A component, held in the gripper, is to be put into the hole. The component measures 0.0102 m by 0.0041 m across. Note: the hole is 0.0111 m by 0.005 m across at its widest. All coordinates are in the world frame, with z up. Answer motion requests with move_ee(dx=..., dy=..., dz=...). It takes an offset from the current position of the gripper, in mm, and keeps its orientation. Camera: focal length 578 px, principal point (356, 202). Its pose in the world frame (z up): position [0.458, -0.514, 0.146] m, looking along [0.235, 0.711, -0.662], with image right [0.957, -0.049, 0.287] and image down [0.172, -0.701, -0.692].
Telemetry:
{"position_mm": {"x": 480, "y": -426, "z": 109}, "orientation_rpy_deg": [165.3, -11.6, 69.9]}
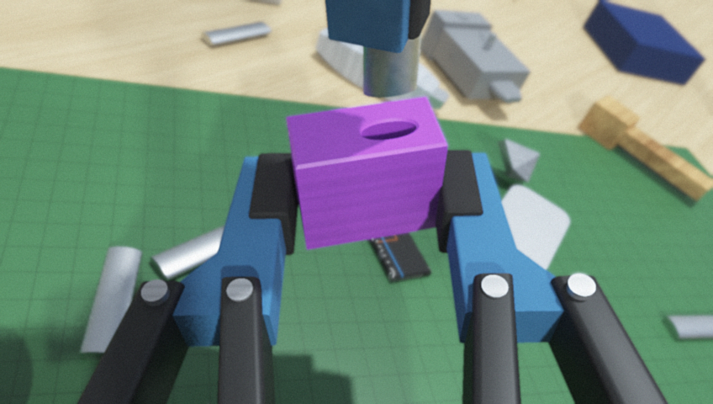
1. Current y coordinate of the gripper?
-426 mm
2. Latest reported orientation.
[165.3, -11.6, 69.9]
